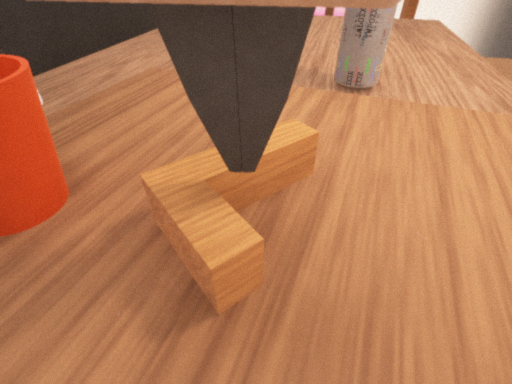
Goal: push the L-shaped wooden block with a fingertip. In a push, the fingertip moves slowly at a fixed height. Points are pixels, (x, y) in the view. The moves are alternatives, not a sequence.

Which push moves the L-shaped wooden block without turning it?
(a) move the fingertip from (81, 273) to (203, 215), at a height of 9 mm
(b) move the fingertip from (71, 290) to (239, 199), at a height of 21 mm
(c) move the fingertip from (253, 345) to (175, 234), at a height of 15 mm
(a)

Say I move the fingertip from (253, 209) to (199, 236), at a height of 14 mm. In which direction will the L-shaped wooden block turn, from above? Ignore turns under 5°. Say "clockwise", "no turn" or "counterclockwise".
clockwise

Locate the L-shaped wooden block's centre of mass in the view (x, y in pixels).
(232, 191)

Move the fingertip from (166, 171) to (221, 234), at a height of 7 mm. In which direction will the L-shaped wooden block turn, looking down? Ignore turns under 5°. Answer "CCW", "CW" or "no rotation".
CCW

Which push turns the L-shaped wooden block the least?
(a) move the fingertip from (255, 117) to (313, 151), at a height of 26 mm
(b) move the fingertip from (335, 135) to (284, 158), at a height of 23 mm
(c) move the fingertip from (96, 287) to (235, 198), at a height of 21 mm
(b)

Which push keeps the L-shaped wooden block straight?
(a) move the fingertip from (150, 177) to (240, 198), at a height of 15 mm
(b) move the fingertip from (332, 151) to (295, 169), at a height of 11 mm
(b)

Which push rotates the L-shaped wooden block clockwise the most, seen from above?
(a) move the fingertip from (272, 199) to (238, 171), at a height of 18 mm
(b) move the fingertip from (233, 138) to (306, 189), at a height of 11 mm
(b)
